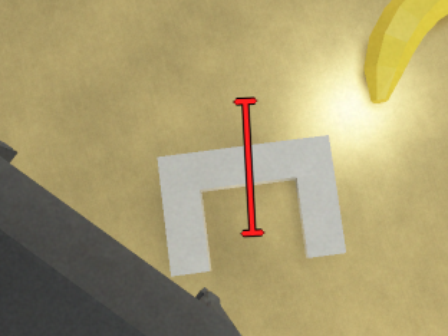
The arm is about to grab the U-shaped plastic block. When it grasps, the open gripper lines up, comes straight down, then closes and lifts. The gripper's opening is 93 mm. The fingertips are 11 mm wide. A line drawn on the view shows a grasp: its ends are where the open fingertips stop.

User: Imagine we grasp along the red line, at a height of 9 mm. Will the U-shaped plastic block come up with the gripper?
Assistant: Yes.
